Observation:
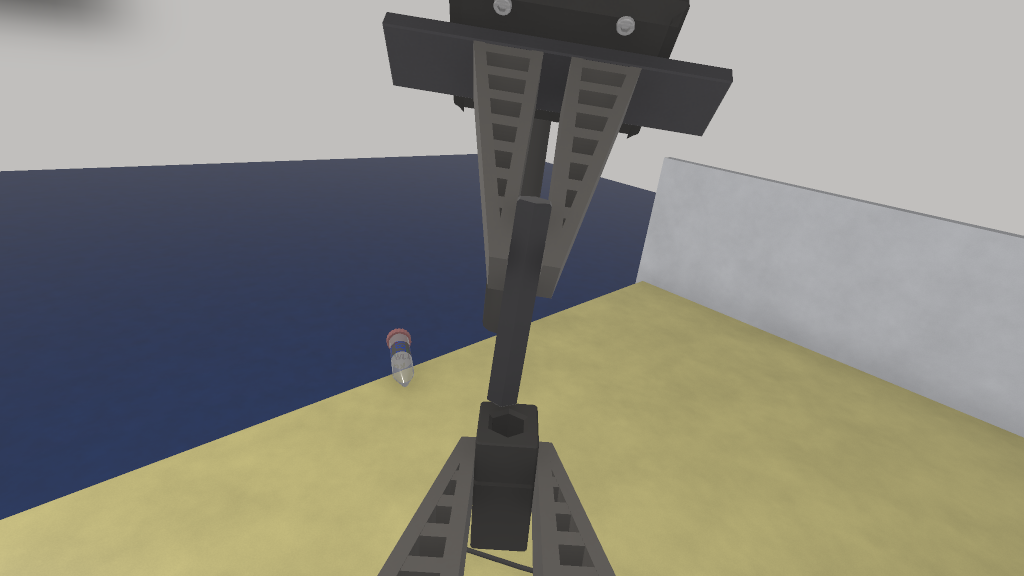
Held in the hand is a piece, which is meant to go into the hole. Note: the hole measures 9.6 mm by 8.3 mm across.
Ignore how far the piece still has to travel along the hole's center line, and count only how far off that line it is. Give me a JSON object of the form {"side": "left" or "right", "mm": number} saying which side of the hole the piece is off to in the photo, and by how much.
{"side": "left", "mm": 2.2}

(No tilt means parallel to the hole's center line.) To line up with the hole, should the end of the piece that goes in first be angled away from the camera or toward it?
away

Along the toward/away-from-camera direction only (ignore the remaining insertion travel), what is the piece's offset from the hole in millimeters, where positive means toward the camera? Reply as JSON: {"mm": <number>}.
{"mm": -7.4}

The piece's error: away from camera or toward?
Away from the camera.

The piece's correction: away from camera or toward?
Toward the camera.

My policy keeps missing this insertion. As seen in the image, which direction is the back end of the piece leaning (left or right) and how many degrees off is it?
Right, 4 degrees
